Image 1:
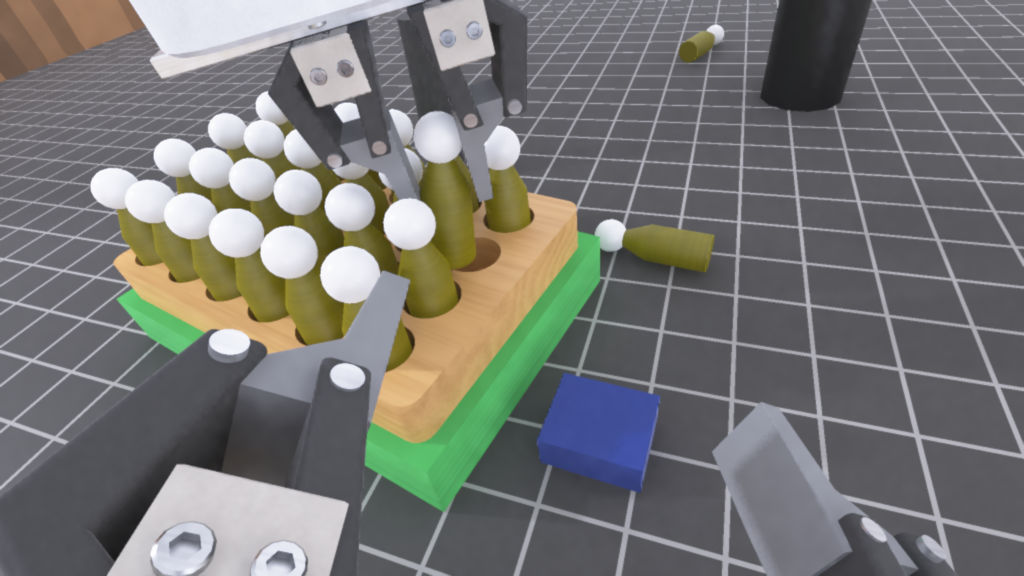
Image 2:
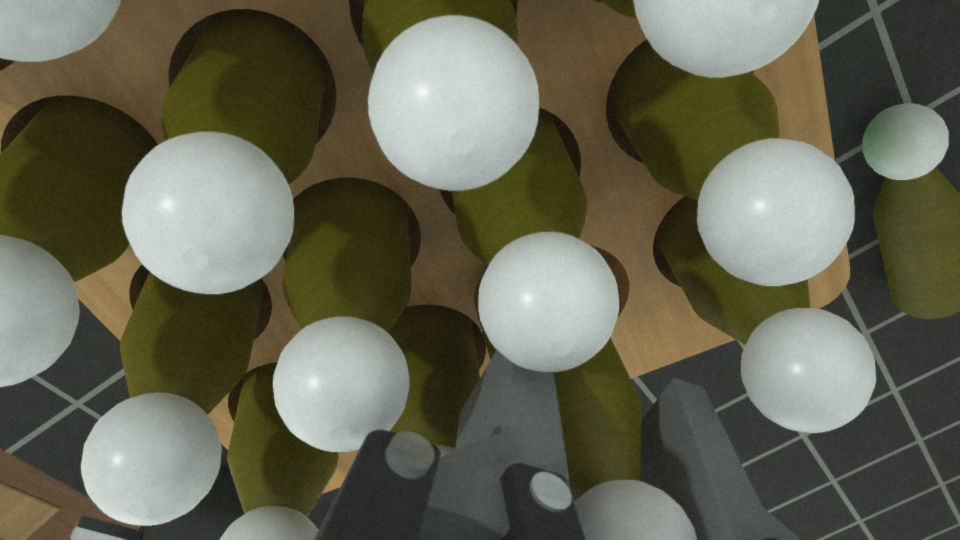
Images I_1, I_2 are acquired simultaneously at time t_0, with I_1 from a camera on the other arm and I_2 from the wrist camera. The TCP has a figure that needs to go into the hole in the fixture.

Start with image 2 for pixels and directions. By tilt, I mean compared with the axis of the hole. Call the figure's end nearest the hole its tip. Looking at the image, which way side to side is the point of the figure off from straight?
Left
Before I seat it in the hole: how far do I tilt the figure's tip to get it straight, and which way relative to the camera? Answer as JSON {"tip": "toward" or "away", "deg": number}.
{"tip": "away", "deg": 3.8}
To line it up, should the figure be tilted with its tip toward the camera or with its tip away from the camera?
Tilt it 3.8° with its tip away from the camera.
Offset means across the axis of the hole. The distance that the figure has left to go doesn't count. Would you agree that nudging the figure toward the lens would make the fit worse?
Yes
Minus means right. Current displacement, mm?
6.5 mm
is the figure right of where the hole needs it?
no
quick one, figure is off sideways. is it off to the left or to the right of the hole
to the left
